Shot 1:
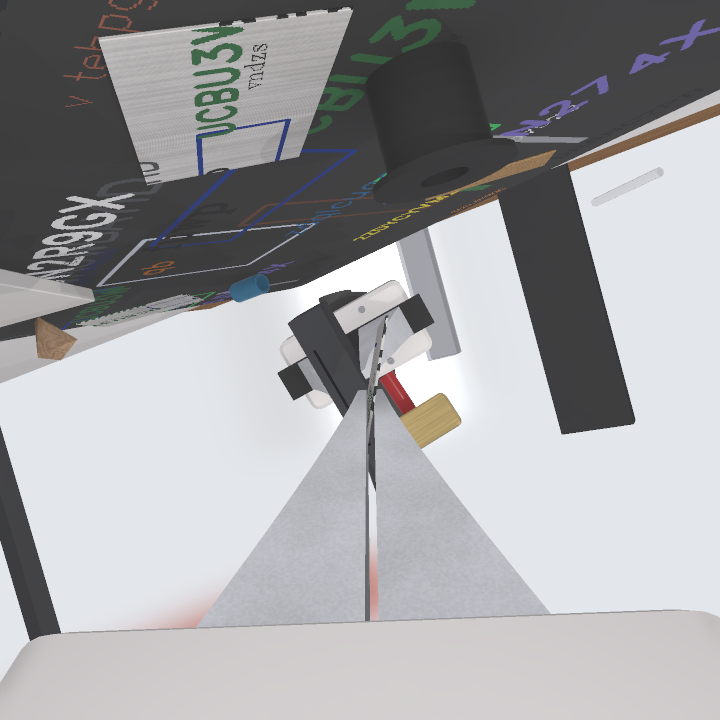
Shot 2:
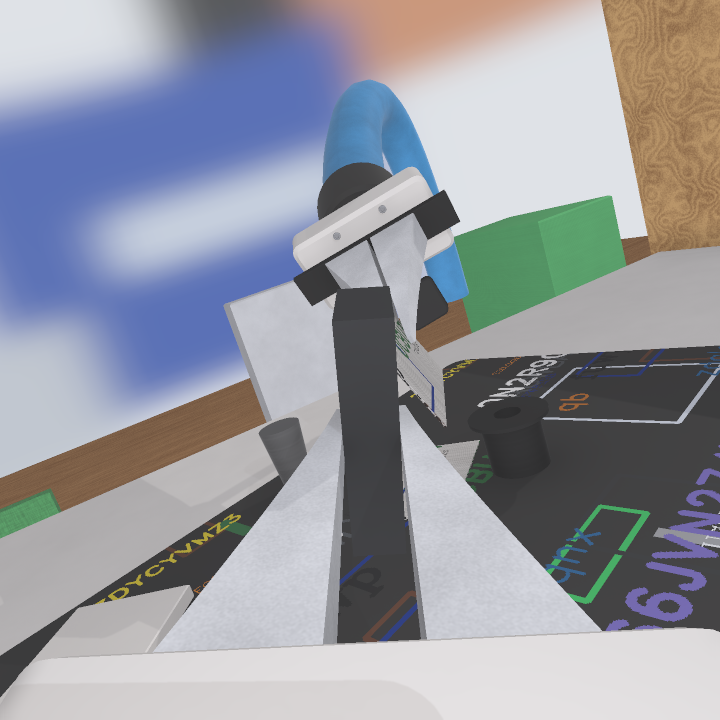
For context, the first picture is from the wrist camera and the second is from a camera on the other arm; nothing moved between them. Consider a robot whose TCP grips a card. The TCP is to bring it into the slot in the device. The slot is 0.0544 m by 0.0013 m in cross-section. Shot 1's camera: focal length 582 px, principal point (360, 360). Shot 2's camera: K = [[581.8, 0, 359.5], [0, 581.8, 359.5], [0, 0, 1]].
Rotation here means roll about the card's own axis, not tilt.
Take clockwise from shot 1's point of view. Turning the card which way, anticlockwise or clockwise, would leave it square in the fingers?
anticlockwise

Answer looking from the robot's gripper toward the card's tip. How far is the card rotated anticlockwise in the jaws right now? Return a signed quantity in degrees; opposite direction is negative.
-12

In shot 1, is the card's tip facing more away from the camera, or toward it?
away
